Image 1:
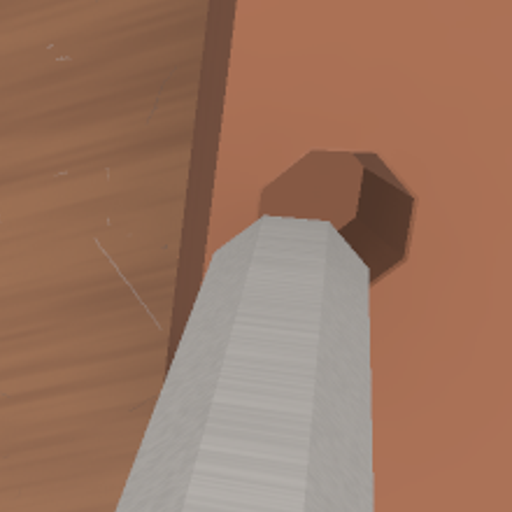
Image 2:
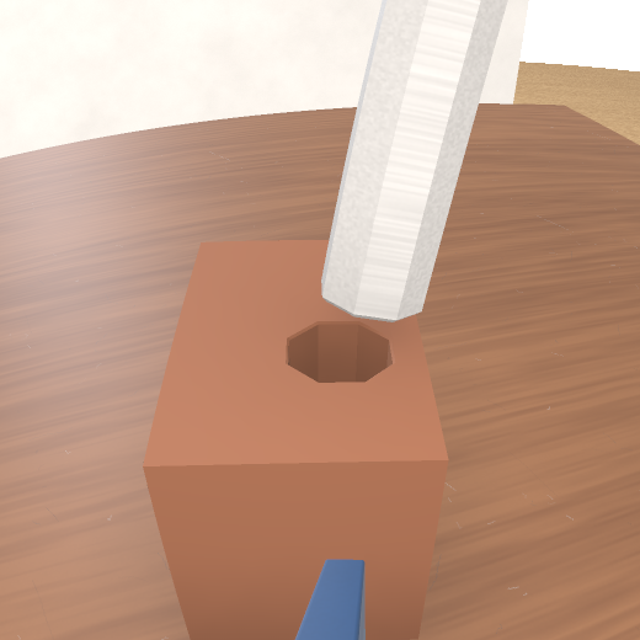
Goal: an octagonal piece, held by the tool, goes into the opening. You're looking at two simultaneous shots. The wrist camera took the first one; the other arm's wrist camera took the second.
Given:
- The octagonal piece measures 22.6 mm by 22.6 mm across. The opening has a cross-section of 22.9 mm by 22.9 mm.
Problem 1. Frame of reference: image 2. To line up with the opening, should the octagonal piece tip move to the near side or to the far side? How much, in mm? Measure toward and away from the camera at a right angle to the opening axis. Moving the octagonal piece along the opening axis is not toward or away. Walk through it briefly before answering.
Image 2: tip at (369, 300), opening at (339, 349)
Image 1: tip at (285, 286), opening at (332, 224)
Let g be the gap along the axis, d the offset away from image 2's camera, and s the offset to the right in image 2
s ≈ 6.2 mm
In image 2 it looks 11.6 mm out along the axis: 0.82 g + 0.57 d - 0.01 s = 11.6
In image 1 it looks 11.3 mm across the axis (down is positive): 0.81 d + 0.59 s = 11.3
Solving: g = 7.7 mm, d = 9.4 mm
So: Near side, 9.4 mm

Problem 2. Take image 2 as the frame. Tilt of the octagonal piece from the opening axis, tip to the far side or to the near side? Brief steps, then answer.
If it were straight, the octagonal piece would be seen about 59° from end-on
It's seen about 66° from end-on
Its back end leans 66 - 59 = 7° to the far side, so its tip points to the near side
So: Near side

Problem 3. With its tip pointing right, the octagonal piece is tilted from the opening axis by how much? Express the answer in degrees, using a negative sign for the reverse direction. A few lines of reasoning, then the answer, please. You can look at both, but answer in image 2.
Tip at (369, 300)
50 mm back along its center line: (421, 85)
If it were straight, that would be at (384, 85)
The difference has a component of 37.7 px right
At about 5.06 px/mm, that's 37.7 / 5.06 = 7.5 mm
Its back end leans asin(7.5 / 50) = 9° that way, so its tip points left
So: -9
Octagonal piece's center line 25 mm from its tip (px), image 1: (276, 339)
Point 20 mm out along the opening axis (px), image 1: (355, 247)
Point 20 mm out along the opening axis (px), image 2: (342, 271)
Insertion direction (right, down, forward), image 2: [-0.09, 0.71, 0.70]
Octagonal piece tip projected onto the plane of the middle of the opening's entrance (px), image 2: (368, 328)
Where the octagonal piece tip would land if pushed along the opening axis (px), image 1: (279, 276)
